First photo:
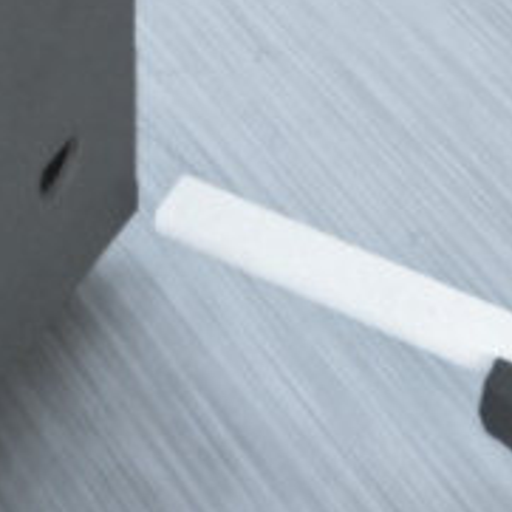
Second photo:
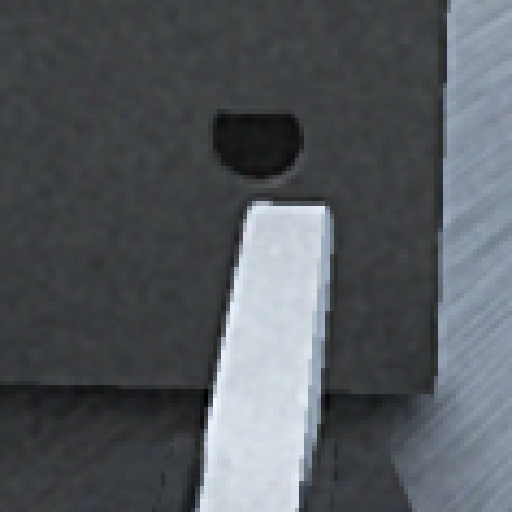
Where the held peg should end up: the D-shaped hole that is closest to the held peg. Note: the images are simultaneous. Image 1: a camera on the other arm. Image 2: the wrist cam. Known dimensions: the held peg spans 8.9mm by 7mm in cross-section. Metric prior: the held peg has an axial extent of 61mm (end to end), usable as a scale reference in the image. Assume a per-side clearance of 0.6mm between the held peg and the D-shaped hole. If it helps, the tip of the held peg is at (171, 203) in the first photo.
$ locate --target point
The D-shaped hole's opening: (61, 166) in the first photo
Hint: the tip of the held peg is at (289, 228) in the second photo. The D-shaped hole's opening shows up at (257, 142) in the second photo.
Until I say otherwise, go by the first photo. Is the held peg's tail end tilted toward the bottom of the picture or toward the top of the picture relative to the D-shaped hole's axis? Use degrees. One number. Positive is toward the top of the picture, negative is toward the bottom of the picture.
1

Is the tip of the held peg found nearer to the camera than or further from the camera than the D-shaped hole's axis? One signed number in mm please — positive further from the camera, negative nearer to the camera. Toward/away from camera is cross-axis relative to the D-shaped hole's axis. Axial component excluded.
5.3

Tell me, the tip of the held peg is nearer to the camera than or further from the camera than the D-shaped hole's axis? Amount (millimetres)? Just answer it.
Further, 5.3 mm

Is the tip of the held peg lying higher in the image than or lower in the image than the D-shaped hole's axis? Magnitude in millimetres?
Higher, 1.8 mm

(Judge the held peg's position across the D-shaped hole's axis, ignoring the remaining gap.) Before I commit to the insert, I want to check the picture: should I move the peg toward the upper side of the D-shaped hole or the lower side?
Move it toward the lower side in the picture.

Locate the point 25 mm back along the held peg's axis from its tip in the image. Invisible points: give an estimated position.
(332, 273)

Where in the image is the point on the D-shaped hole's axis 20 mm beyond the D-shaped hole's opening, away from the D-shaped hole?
(185, 224)

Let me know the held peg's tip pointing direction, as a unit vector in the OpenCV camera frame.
[-0.88, -0.36, 0.30]

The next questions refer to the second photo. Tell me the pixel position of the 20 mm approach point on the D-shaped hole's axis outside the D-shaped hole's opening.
(240, 216)

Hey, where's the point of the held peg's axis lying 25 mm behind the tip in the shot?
(274, 337)

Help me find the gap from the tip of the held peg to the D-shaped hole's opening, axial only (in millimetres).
15.1 mm

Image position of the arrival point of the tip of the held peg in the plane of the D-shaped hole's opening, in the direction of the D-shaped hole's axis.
(298, 171)

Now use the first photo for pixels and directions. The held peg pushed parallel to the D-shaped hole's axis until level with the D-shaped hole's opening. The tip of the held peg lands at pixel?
(79, 161)
